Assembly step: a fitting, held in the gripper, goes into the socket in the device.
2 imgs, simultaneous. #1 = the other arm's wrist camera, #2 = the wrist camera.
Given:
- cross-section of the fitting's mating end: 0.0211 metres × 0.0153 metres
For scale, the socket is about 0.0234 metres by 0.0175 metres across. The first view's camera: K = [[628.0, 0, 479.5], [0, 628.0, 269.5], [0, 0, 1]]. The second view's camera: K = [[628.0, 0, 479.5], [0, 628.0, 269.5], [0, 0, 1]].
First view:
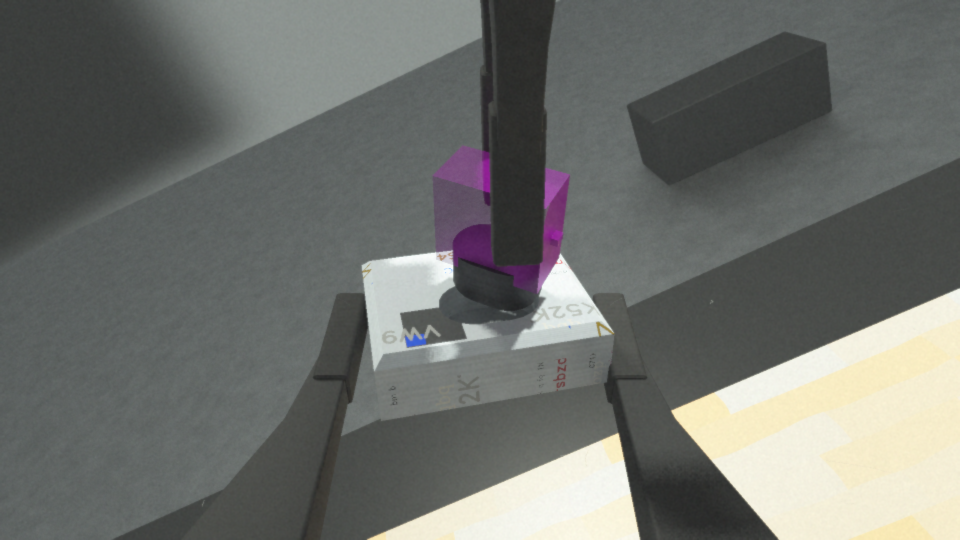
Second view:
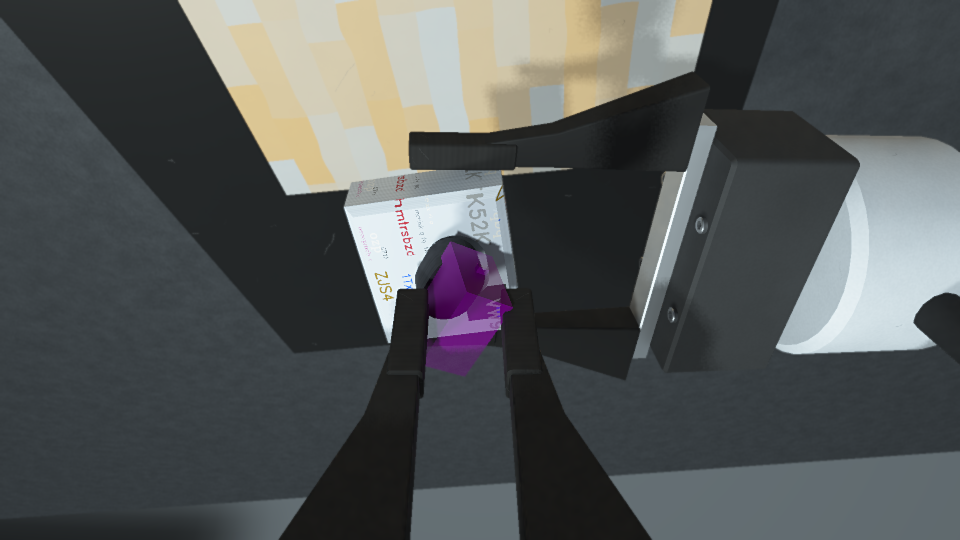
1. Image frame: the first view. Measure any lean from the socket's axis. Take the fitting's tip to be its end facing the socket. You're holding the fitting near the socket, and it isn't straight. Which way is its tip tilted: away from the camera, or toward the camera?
away
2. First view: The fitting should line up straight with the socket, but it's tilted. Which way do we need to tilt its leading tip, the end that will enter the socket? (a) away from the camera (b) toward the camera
b
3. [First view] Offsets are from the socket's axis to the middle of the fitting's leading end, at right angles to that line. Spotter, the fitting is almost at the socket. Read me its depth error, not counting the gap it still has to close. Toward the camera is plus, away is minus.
-4 mm
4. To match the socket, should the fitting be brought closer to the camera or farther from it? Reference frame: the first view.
Closer
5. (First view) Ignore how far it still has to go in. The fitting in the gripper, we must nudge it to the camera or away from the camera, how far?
To the camera, 4 mm.
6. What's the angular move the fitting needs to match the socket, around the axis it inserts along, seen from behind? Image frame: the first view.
39 degrees counterclockwise
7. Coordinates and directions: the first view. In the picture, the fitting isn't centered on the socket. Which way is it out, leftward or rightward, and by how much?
Rightward, 2 mm
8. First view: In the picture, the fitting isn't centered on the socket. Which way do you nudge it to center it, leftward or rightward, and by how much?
Leftward, 2 mm
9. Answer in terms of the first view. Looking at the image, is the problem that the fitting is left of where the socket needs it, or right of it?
It's right of it.
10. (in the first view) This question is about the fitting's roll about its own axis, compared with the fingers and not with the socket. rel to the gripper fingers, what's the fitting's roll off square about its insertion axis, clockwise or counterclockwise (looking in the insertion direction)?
clockwise
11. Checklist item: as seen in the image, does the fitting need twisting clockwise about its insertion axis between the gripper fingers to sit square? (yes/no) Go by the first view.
No
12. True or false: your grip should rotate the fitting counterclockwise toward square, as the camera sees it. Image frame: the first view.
True
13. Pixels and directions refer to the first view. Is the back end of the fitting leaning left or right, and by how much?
Right, 2°
